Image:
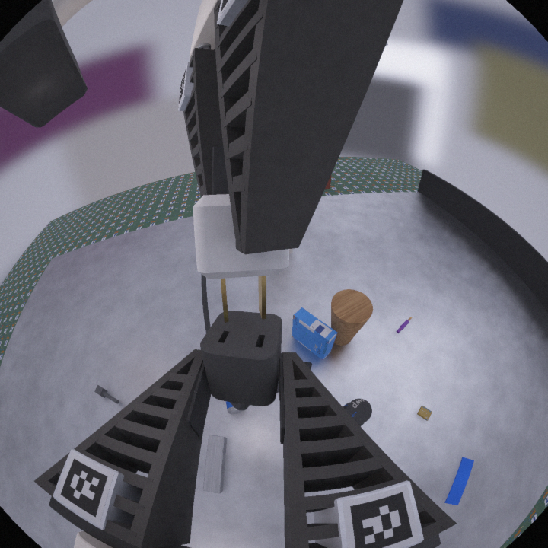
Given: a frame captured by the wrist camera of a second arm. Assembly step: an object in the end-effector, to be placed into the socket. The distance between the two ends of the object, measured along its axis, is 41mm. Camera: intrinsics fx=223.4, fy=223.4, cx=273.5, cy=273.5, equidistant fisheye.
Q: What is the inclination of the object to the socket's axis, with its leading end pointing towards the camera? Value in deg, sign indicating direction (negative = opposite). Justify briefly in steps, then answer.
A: If it were straight, the object would be seen about 59° from end-on
It's seen about 59° from end-on
Its rear end leans 59 - 59 = 0°
So: 0
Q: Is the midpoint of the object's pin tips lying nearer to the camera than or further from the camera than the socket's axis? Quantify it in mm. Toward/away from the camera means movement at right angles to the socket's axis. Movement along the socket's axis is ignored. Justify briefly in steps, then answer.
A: Leading end at [244, 316], socket at [241, 338]
Gap along the axis ≈ 5.1 mm
Pushed straight in, it lands at [245, 328]
Its miss has a component of 9.9 px further from the camera
Scale that way ≈ 1.64 px/mm
Offset = 9.9 / 1.64 = 6.0 mm
So: 6.0 mm further
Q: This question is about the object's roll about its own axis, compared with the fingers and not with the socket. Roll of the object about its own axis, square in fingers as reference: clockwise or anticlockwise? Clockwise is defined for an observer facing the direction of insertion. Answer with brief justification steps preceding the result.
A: Across its leading end, its midline runs from [224, 318] to [264, 314]
Square in the fingers, that would run from [225, 321] to [262, 312]
So it's rolled about 17° clockwise
So: clockwise
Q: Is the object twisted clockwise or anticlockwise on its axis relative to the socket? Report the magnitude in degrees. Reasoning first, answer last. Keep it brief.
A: Across its leading end, its midline runs from [224, 318] to [264, 314]
Matched to the socket, that would run from [225, 314] to [264, 318]
So it's rolled about 20° anticlockwise
So: 20 deg anticlockwise
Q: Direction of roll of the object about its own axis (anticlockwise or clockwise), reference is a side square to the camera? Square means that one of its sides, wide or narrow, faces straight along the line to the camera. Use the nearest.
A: anticlockwise
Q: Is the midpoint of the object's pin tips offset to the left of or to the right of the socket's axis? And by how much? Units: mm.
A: 1.4 mm right
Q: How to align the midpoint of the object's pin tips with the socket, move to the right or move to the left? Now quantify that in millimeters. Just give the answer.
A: 1.4 mm left
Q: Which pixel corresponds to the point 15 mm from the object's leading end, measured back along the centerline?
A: [242, 276]
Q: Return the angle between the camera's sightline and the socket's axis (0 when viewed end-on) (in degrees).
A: 54
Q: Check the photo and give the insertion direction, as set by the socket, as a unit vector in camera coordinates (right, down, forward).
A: [-0.01, 0.94, 0.34]
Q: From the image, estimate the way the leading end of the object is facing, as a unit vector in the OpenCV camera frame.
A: [-0.01, 0.94, 0.34]
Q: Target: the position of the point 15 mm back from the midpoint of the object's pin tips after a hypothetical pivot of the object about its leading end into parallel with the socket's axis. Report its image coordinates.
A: [242, 276]
